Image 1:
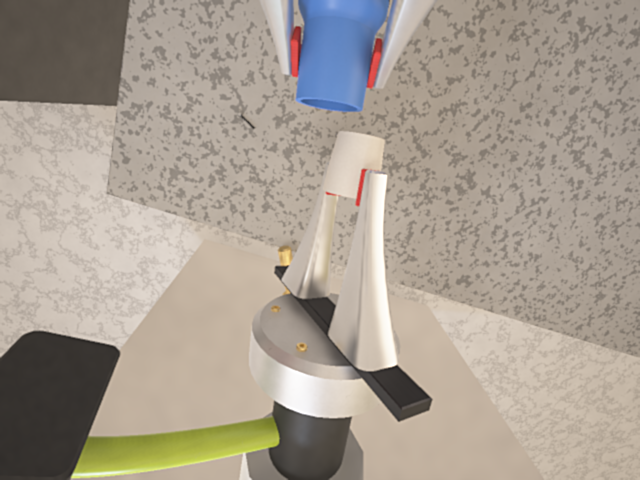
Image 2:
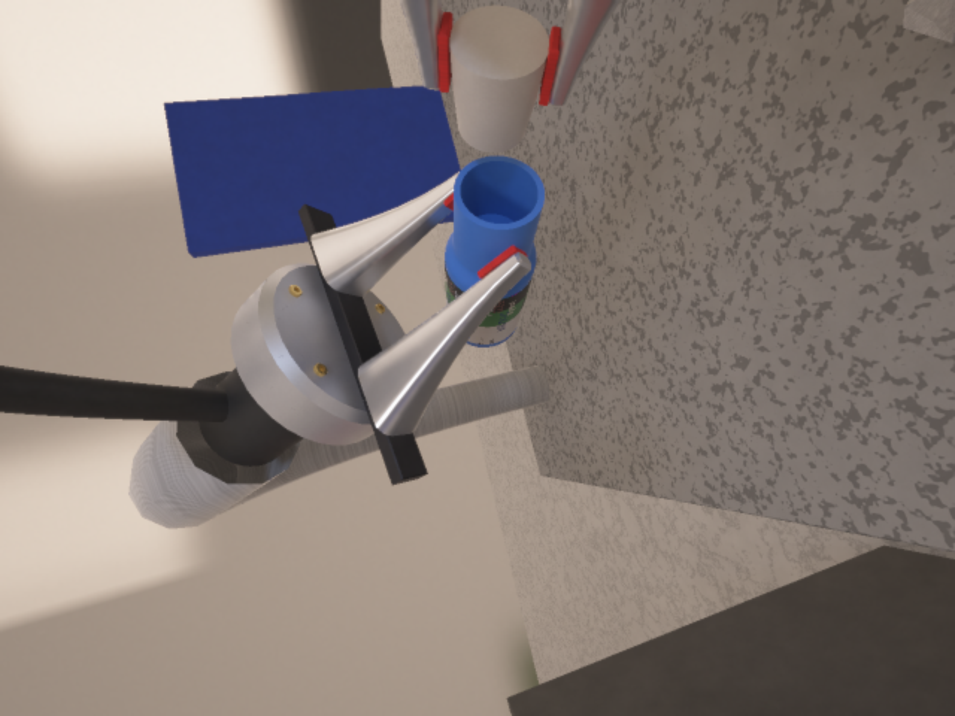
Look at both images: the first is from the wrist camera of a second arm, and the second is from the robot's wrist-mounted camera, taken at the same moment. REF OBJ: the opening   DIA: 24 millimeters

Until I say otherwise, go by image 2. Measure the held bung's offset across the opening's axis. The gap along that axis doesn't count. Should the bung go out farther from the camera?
No

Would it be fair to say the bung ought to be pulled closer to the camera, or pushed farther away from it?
pulled

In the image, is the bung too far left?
Yes

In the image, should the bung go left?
No

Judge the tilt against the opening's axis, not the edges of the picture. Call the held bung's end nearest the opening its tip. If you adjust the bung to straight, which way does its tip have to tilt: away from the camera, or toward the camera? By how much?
Toward the camera, 2.9 degrees
